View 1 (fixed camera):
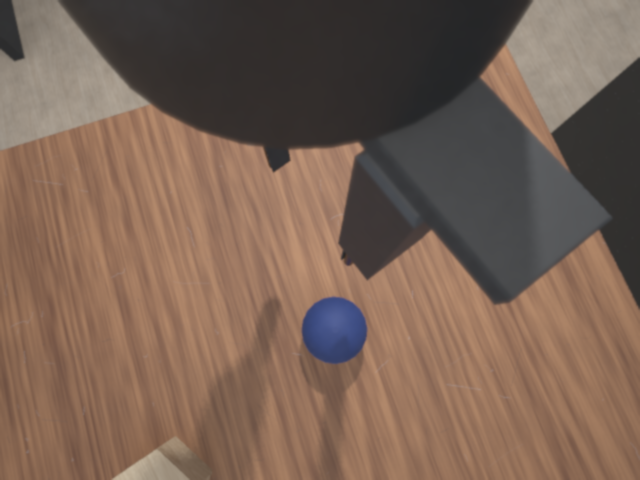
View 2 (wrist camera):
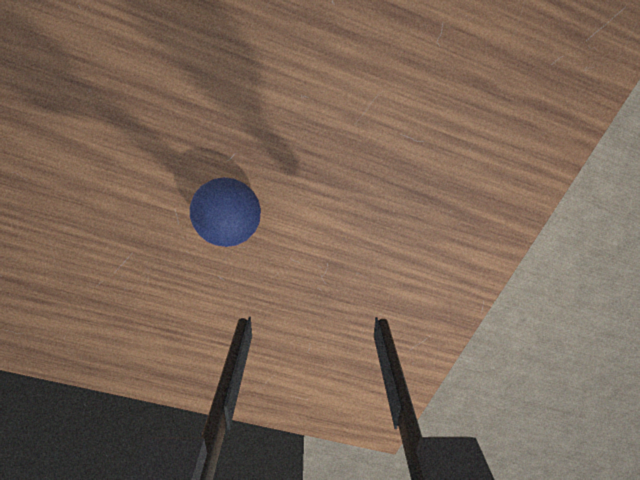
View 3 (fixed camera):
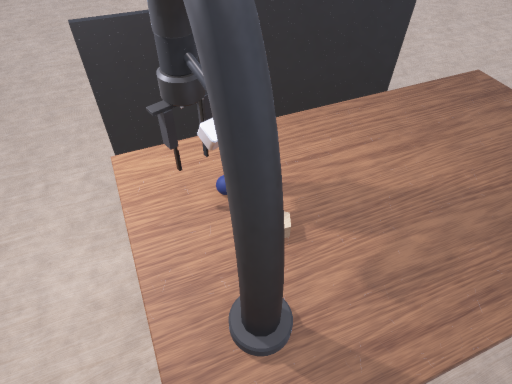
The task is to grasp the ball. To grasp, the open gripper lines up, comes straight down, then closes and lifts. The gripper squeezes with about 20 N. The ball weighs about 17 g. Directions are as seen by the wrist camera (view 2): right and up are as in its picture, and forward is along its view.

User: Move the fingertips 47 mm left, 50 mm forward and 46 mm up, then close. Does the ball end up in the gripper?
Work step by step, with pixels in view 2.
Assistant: Open fingertips: (183, 220) and (275, 220)
Their height above the table: 22 mm
Way in: clear.
The fingers overlap it by 16 mm from their tips.
Width at the pads: 36 mm
Once gripped, the pads press on it about 10° from head-on.
Weight: about 17 g
Center of mass: (226, 212), 4 mm horizontally from the middle of where it's gripped
The pads can hold that.
Answer: Yes

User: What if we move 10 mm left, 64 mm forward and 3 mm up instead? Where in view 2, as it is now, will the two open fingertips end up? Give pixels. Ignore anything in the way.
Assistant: (255, 295) and (339, 295)

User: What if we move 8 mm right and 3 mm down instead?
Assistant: (271, 334) and (393, 334)

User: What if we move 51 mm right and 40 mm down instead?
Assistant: (377, 423) and (499, 423)

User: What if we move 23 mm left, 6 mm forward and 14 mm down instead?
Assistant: (200, 357) and (319, 357)
